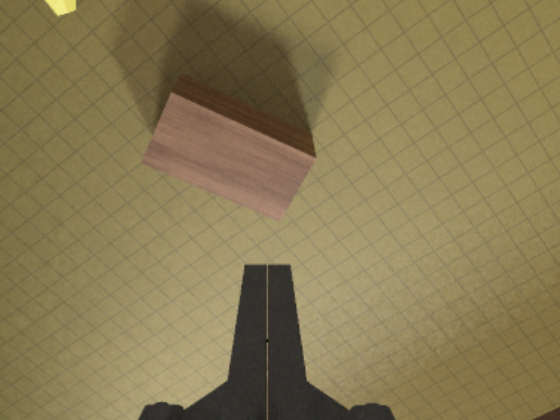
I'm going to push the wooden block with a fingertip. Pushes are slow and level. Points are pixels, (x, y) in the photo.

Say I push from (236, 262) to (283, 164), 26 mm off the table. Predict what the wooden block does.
It slides, and turns counterclockwise by about 40° (seen from above).
